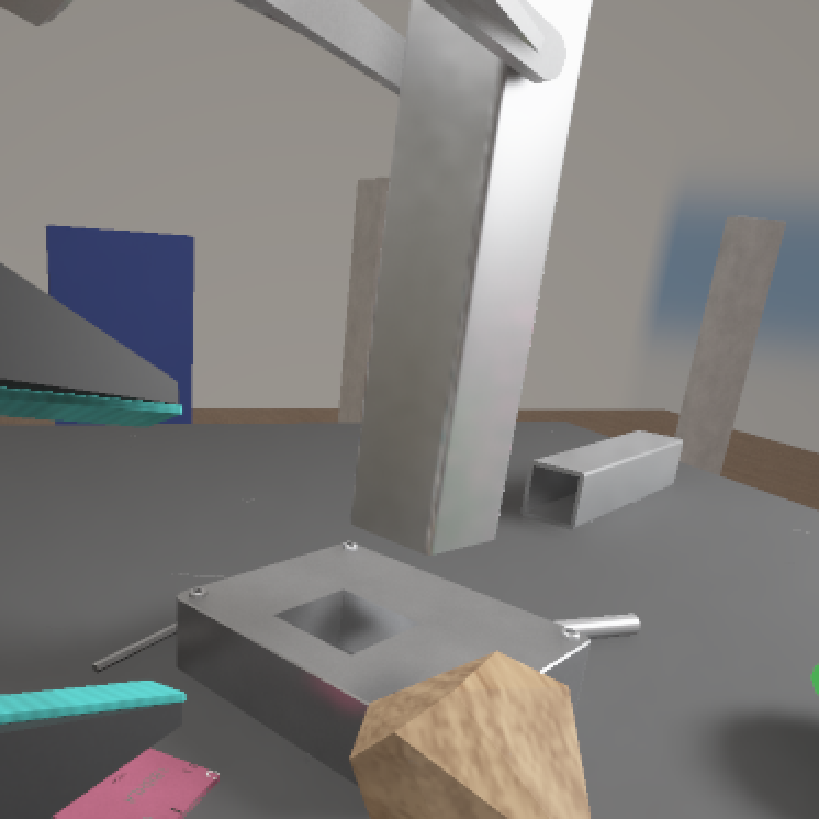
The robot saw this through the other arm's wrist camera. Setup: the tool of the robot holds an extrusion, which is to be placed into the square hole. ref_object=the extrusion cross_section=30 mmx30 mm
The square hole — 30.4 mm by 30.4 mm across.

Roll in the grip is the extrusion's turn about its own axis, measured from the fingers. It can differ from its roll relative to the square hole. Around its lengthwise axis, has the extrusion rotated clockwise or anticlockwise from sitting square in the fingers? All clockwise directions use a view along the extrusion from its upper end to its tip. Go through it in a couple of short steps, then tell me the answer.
Across its tip, its midline runs from (383, 515) to (464, 547)
Square in the fingers, that would run from (389, 514) to (458, 548)
So it's rolled about 10° anticlockwise
Final answer: Anticlockwise
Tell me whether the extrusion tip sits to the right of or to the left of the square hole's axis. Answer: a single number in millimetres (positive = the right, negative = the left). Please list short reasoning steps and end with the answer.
Tip at (421, 530), square hole at (346, 619)
Gap along the axis ≈ 28.5 mm
Pushed straight in, it lands at (410, 622)
Its miss has a component of 63.4 px to the right
Scale that way ≈ 3.45 px/mm
Offset = 63.4 / 3.45 = 18.4 mm
Final answer: +18.4
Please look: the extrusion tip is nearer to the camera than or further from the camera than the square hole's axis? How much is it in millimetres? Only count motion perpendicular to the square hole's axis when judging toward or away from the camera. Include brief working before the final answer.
Tip at (421, 530), square hole at (346, 619)
Gap along the axis ≈ 28.5 mm
Pushed straight in, it lands at (410, 622)
Its miss has a component of 4.6 px further from the camera
Scale that way ≈ 1.49 px/mm
Offset = 4.6 / 1.49 = 3.1 mm
Final answer: 3.1 mm further
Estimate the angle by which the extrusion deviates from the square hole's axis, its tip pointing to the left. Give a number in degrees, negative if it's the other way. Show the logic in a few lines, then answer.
Tip at (421, 530)
50 mm back along its center line: (449, 347)
If it were straight, that would be at (445, 347)
The difference has a component of 4.2 px to the right
At about 3.93 px/mm, that's 4.2 / 3.93 = 1.1 mm
Its upper end leans asin(1.1 / 50) = 1° that way, so its tip points to the left
Final answer: +1
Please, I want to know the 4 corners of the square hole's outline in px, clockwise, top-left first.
(272, 615), (343, 589), (420, 623), (350, 655)
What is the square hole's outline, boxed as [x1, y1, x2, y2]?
[272, 589, 420, 655]
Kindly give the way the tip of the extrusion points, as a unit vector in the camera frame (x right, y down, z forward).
[-0.09, 0.94, 0.33]
